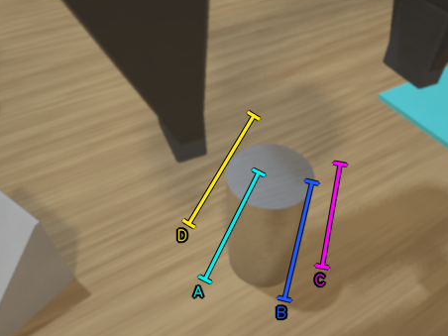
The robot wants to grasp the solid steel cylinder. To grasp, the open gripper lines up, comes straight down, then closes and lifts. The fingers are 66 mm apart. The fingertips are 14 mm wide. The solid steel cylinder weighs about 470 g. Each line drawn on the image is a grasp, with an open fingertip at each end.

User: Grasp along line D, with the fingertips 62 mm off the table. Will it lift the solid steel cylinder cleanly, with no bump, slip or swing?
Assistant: No.
